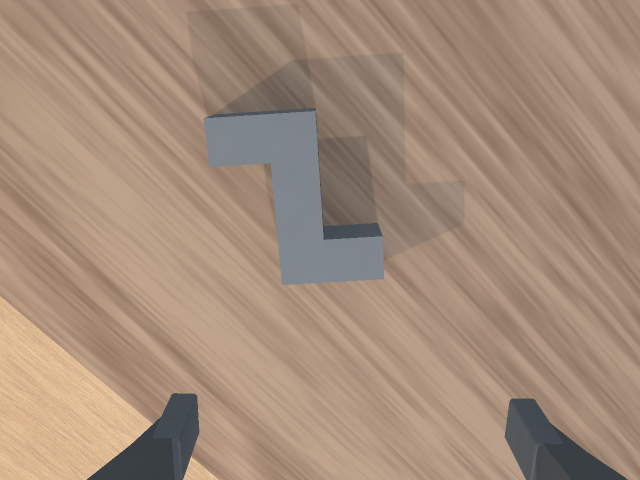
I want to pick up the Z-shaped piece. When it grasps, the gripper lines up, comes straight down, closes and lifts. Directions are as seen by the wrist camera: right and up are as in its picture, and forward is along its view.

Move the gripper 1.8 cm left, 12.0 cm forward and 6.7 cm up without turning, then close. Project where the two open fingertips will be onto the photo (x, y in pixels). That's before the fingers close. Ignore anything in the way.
(216, 204) and (388, 207)

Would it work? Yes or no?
No

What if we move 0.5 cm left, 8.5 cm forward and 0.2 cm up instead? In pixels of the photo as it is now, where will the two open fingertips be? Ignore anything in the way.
(230, 346) and (428, 349)

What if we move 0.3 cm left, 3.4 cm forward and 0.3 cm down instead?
(212, 391) and (463, 395)
